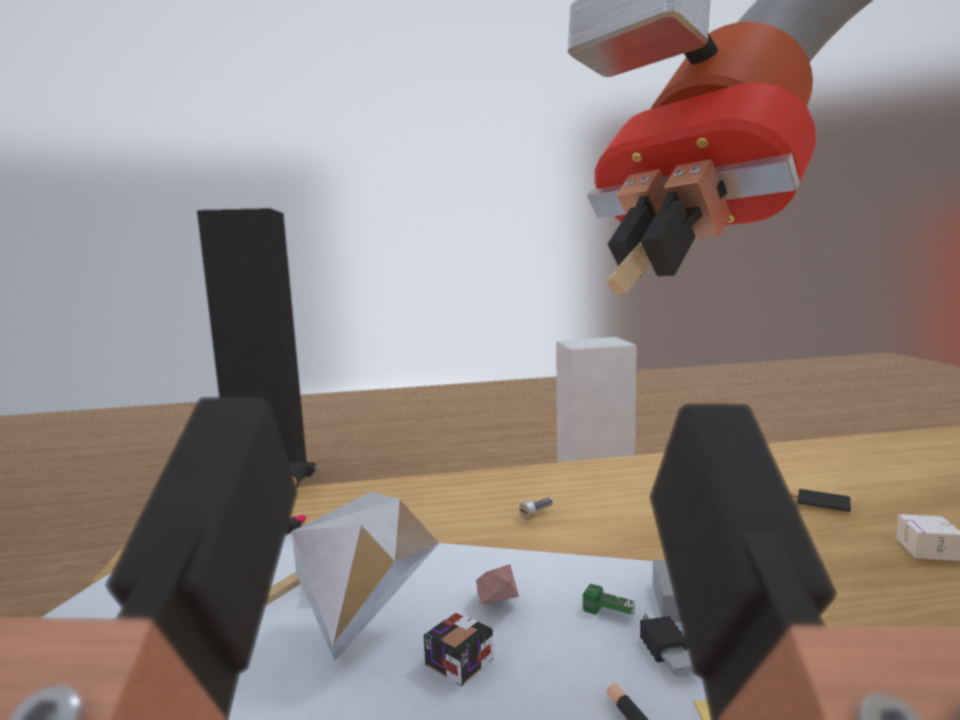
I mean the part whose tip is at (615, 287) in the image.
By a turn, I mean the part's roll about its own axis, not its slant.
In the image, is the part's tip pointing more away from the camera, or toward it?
toward
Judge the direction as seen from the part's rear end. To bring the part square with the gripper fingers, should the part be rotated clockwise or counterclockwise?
counterclockwise
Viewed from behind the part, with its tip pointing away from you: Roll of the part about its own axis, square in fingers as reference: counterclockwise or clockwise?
clockwise
